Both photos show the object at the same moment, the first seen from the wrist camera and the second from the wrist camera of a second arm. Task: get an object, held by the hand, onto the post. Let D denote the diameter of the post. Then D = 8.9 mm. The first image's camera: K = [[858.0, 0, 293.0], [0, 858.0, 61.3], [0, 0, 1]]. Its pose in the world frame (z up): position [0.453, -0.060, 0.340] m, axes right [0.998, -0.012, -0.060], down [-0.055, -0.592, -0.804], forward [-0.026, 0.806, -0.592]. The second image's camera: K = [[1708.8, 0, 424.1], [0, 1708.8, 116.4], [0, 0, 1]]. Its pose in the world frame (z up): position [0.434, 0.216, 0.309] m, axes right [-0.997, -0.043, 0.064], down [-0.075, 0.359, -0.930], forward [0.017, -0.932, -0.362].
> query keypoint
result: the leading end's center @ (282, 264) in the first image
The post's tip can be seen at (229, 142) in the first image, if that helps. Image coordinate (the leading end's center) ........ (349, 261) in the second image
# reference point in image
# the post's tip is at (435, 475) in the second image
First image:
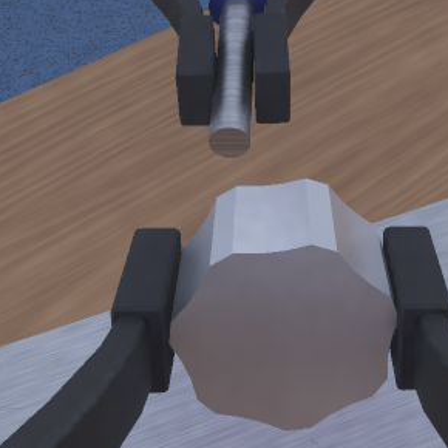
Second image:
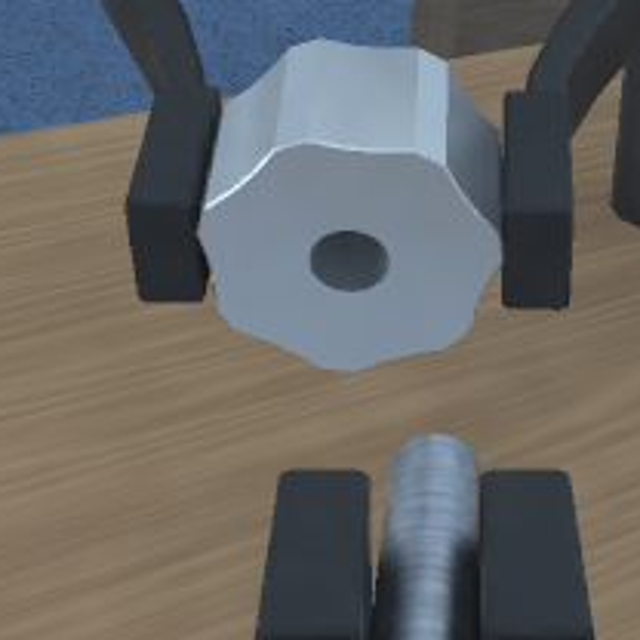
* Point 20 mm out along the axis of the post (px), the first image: (225, 213)
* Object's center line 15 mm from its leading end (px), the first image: (284, 320)
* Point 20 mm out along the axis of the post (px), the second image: (441, 375)
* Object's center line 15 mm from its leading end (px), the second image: (356, 180)
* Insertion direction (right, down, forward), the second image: [-0.04, 0.33, -0.94]
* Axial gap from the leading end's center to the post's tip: 37 mm
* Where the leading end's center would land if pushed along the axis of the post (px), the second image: (316, 422)
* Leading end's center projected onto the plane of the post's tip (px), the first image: (282, 123)
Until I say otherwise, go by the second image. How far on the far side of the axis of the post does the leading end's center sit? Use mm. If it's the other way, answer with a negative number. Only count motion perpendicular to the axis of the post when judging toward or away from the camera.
-4
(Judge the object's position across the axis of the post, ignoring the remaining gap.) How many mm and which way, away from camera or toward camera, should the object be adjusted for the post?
4 mm away from the camera.
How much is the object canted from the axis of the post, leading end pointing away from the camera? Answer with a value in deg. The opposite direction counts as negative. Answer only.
16
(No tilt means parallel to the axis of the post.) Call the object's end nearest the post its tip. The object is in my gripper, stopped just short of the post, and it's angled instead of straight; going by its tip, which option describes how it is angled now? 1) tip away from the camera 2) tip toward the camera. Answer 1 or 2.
1
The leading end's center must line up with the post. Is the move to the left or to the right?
Right
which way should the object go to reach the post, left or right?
right
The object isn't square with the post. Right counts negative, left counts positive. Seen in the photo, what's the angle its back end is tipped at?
3°
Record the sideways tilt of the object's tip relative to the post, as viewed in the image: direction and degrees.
Right, 3°
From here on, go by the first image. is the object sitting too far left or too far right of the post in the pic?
too far right
